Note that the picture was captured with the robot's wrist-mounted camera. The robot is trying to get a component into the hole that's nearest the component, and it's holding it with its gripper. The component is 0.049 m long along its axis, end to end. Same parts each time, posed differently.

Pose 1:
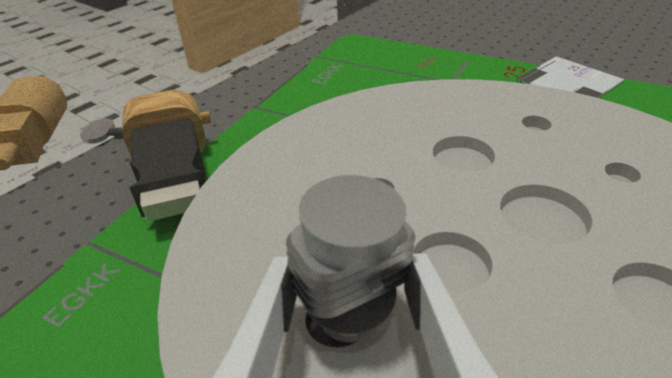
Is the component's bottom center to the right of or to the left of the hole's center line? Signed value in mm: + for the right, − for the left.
3.4
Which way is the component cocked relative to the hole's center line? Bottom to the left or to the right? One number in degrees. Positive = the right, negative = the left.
-3
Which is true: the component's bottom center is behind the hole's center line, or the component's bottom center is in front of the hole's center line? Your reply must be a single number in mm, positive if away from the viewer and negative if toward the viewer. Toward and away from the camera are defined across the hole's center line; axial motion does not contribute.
-0.9
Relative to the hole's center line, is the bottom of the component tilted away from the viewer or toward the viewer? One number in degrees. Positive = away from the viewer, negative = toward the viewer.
0
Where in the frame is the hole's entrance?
[337, 318]

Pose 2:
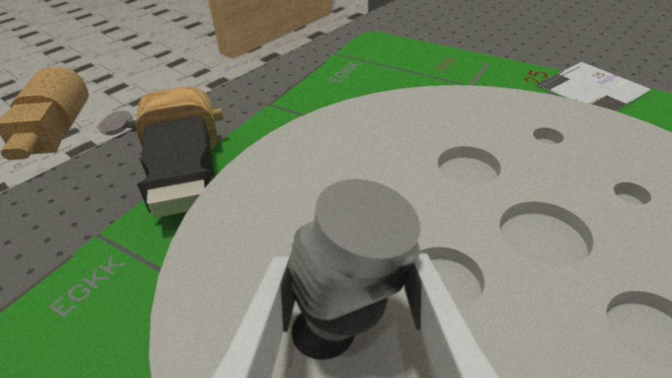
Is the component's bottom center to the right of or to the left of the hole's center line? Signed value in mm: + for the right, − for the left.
3.3
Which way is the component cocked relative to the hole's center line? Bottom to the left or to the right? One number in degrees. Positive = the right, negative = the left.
-14
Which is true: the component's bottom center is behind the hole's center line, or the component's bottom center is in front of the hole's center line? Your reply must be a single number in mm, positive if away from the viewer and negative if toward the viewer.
1.4
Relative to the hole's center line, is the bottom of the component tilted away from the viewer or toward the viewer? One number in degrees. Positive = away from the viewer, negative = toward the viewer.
3
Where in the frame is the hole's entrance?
[323, 330]

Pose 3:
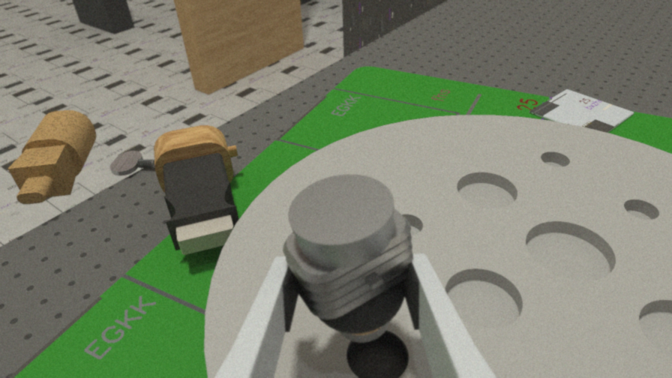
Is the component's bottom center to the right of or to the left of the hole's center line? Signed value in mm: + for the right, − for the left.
-5.1
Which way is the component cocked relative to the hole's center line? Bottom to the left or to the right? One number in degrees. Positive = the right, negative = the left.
7
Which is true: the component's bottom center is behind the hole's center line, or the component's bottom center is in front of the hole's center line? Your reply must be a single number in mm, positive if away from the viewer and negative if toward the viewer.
1.9
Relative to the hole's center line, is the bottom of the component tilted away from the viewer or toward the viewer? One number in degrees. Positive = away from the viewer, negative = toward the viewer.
1
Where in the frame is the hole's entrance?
[377, 354]

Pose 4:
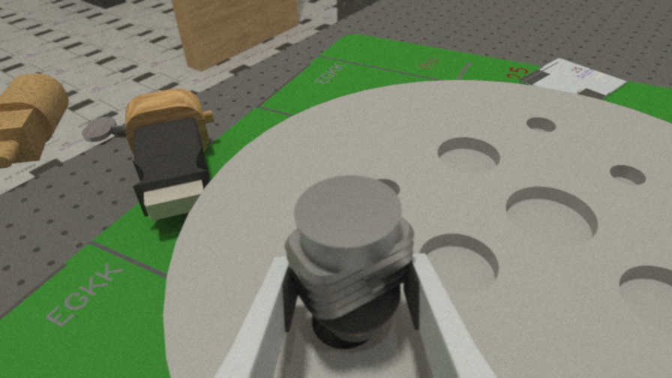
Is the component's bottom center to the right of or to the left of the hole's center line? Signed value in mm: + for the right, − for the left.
3.6
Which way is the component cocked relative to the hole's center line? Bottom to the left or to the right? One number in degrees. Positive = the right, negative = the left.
2
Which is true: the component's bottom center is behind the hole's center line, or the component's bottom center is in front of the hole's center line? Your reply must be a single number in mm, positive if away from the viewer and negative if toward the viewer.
0.0
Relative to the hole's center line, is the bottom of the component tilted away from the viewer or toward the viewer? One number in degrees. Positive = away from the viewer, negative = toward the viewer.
0
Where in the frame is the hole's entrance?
[344, 319]

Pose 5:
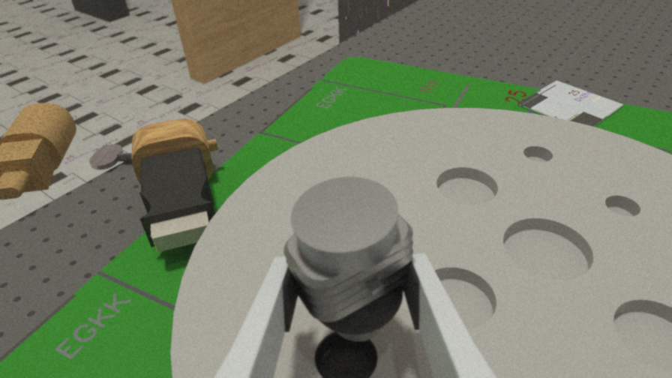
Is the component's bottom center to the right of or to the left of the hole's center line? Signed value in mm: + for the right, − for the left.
4.8
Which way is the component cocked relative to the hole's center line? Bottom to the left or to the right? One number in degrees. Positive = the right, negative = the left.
5
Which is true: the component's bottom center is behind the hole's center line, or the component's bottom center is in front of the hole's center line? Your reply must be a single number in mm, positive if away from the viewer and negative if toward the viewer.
5.5
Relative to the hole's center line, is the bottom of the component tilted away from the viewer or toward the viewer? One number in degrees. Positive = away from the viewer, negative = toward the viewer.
2
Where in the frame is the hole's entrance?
[346, 356]
